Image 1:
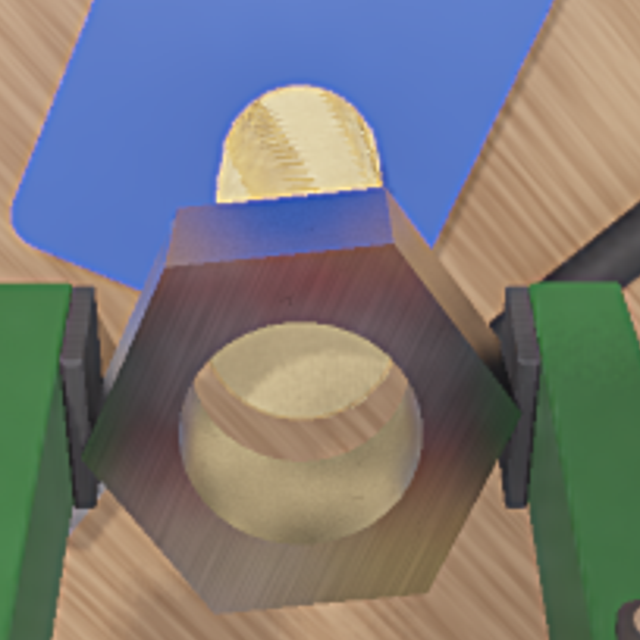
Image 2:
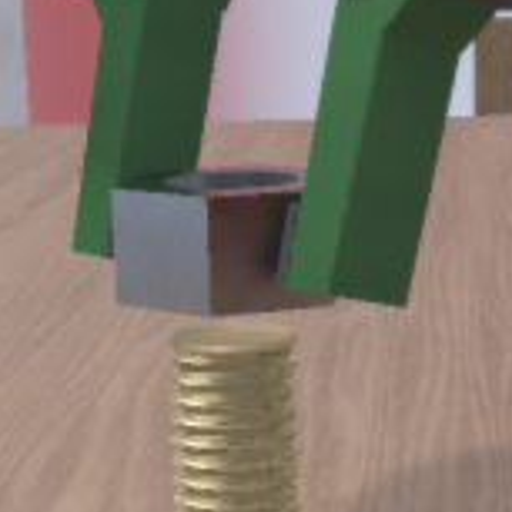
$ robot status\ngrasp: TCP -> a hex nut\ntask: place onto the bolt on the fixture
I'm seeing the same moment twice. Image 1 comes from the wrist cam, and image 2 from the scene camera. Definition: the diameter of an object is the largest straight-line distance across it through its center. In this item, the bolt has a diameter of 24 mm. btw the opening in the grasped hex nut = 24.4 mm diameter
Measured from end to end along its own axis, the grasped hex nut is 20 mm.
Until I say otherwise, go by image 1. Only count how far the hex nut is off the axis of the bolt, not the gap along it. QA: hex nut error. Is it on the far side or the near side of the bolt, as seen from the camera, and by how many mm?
Far side, 1 mm
